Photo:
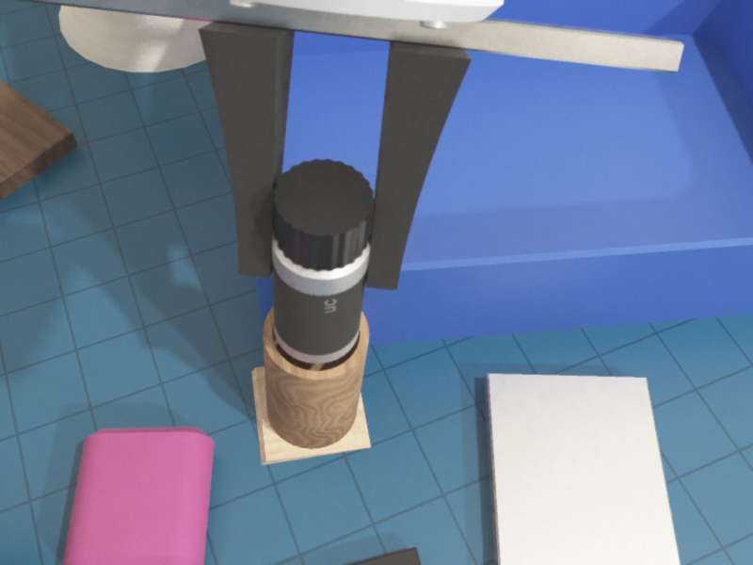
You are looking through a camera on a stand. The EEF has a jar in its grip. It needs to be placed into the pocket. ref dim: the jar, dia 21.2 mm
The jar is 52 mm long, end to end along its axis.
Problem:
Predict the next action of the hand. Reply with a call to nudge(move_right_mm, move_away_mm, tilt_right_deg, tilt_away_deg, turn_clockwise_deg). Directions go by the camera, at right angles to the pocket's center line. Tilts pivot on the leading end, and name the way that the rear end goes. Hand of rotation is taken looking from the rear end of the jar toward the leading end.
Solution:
nudge(0.0, 0.1, 0, 0, 0)
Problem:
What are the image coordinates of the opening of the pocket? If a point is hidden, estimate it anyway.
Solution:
[316, 332]
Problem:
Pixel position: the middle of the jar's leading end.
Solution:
[316, 330]
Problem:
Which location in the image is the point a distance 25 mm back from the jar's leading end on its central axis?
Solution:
[319, 273]
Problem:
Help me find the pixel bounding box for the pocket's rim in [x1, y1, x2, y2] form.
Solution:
[272, 295, 359, 371]
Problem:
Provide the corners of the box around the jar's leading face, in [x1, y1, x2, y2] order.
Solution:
[282, 301, 350, 360]
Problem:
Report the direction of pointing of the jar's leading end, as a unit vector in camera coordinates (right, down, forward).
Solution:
[-0.09, 0.56, 0.82]
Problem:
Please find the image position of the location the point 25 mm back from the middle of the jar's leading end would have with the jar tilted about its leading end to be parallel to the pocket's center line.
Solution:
[319, 273]
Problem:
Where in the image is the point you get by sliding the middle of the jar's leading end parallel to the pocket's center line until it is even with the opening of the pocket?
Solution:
[316, 332]
